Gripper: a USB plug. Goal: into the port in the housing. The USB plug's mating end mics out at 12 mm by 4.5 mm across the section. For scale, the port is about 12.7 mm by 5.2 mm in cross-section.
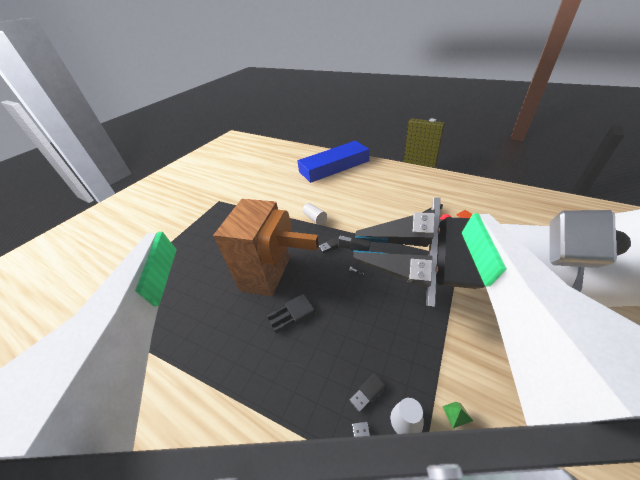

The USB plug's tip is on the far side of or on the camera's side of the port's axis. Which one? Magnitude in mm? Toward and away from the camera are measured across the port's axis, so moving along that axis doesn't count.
Hard to tell from this view: somewhere between 9.0 mm to the camera's side and 7.0 mm to the far side. I'd look again from closer, or from another side.
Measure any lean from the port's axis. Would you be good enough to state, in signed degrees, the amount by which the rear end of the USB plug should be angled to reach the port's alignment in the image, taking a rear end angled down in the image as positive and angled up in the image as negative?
-6.0°
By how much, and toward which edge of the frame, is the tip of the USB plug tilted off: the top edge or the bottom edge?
6.0° toward the top edge
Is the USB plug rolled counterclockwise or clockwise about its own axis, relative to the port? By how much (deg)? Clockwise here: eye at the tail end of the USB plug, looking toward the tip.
Can't tell exactly from this view: somewhere between 11.0° clockwise and 27.0° counterclockwise. I'd look again from closer, or from another side.
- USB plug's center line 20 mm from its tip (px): (358, 245)
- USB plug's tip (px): (339, 241)
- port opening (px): (317, 242)
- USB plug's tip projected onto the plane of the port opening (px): (318, 238)
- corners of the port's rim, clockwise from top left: (317, 236), (318, 245), (317, 249), (316, 240)
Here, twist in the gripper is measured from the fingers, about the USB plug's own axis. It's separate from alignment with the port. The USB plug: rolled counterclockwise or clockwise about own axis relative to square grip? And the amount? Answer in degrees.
Hard to tell from this view: probably between 61.0° clockwise and 22.0° clockwise. A closer look or another angle would help.
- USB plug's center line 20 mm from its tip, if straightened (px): (359, 243)
